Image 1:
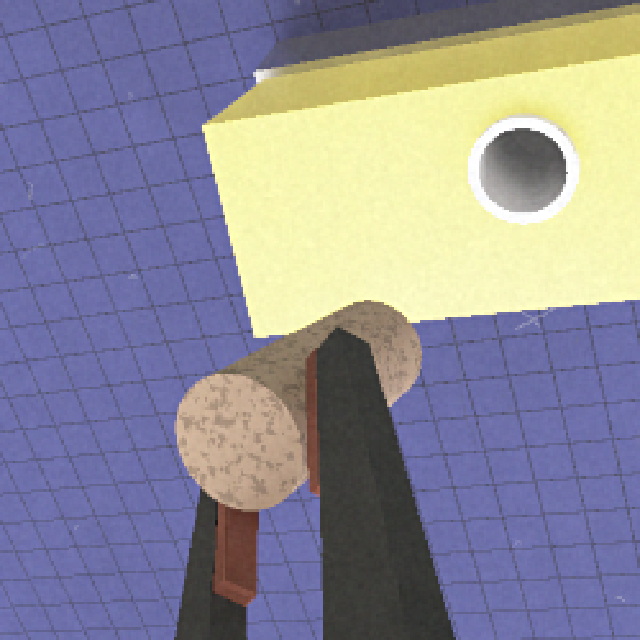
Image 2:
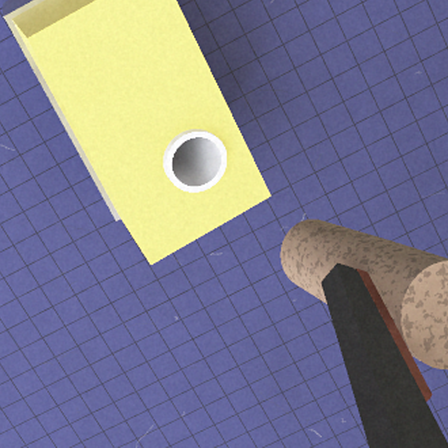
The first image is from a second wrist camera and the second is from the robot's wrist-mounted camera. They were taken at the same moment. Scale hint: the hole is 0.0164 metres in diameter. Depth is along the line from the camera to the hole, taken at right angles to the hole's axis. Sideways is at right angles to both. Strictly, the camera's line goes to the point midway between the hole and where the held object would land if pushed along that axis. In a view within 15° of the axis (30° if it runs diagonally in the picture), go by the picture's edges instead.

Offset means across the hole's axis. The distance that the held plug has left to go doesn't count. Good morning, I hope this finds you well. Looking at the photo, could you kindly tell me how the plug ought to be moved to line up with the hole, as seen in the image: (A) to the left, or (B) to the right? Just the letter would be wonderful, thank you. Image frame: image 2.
B

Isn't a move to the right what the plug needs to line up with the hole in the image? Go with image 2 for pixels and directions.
Yes

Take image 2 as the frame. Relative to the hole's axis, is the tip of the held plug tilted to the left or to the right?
left

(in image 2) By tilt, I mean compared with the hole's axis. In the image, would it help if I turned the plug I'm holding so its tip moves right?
Yes

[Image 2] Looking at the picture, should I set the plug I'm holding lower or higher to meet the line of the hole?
lower

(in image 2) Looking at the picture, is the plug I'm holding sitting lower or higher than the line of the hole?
higher

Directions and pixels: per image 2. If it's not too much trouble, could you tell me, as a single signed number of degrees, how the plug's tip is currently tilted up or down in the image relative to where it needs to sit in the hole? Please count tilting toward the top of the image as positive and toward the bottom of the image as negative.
-12°

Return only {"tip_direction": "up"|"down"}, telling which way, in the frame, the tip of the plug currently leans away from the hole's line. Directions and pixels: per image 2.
{"tip_direction": "down"}

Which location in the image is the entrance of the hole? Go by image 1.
(522,171)

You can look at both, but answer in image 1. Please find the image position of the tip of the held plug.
(373,350)

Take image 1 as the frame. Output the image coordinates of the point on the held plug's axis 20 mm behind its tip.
(307,395)

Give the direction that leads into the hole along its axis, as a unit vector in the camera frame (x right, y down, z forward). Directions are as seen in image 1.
[0.29, -0.42, 0.86]

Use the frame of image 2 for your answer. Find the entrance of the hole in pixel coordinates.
(196,162)

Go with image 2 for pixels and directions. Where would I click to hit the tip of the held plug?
(312,253)

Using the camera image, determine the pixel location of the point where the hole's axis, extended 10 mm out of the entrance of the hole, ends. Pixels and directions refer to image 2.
(208,173)

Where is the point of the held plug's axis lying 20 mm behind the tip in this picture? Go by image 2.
(375,281)

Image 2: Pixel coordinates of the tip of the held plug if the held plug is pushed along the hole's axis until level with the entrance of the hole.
(181,138)

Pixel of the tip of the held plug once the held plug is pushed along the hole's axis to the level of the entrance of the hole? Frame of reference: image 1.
(472,182)
